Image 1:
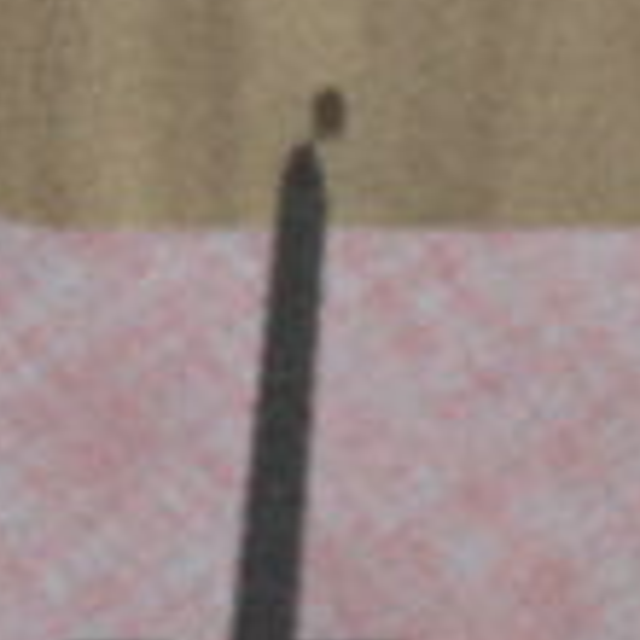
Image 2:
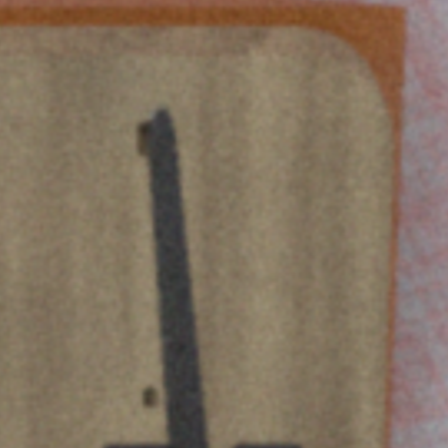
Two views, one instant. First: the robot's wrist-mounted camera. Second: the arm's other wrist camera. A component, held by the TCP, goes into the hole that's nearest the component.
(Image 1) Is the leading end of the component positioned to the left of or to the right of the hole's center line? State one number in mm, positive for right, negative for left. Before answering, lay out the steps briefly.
Tip at (306, 164), hole at (329, 116)
Gap along the axis ≈ 1.0 mm
Pushed straight in, it lands at (305, 153)
Its miss has a component of 24.9 px left
Scale that way ≈ 15.95 px/mm
Offset = 24.9 / 15.95 = 1.6 mm
Final answer: -1.6
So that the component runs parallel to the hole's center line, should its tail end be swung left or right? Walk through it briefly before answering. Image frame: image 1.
Tip at (306, 164)
30 mm back along its center line: (278, 472)
If it were straight, that would be at (321, 557)
The difference has a component of 38.5 px left
At about 19.46 px/mm, that's 38.5 / 19.46 = 2.0 mm
Its tail end leans asin(2.0 / 30) = 4° that way, so its tip points right
Final answer: Right
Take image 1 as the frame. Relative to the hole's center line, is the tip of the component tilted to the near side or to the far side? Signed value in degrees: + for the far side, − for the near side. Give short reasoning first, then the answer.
If it were straight, the component would be seen about 42° from end-on
It's seen about 31° from end-on
Its tail end leans 42 - 31 = 11° to the near side, so its tip points to the far side
Final answer: 11
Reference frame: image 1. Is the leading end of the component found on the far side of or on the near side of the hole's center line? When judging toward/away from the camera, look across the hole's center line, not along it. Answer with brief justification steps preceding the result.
Image 1: tip at (306, 164), hole at (329, 116)
Image 2: tip at (159, 116), hole at (147, 139)
Let g be the gap along the axis, d the offset away from image 1's camera, and s the offset to the right in image 1
s ≈ -1.6 mm
In image 1 it looks 2.9 mm out along the axis: 0.65 g + 0.76 d + 0.01 s = 2.9
In image 2 it looks -2.5 mm out along the axis: 0.4 g - 0.91 d + 0.14 s = -2.5
Solving: g = 1.0 mm, d = 3.0 mm
Final answer: Far side
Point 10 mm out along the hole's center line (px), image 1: (335, 229)
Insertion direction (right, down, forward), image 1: [0.00, -0.52, 0.86]
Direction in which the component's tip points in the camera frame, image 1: [0.08, -0.34, 0.94]
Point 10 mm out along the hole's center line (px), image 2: (143, 178)
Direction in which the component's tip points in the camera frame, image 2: [-0.08, -0.42, 0.91]
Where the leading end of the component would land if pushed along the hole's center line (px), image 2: (160, 113)
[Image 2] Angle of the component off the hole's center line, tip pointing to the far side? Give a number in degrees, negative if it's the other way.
-10
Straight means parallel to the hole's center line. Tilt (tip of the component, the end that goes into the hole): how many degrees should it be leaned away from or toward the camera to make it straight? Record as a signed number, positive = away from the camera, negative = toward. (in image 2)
10°
